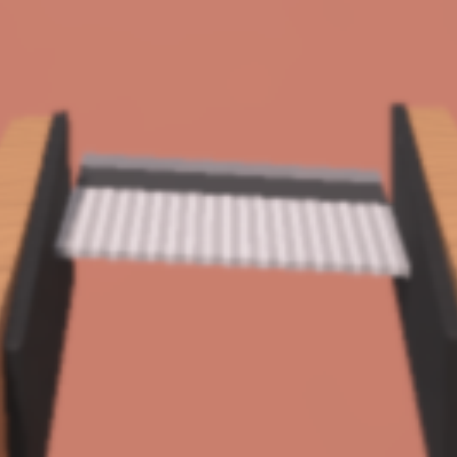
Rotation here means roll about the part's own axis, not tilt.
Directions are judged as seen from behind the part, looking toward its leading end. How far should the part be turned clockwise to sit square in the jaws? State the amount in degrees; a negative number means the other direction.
-5
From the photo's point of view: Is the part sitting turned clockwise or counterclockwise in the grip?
Clockwise
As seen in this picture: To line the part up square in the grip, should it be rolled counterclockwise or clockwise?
Counterclockwise
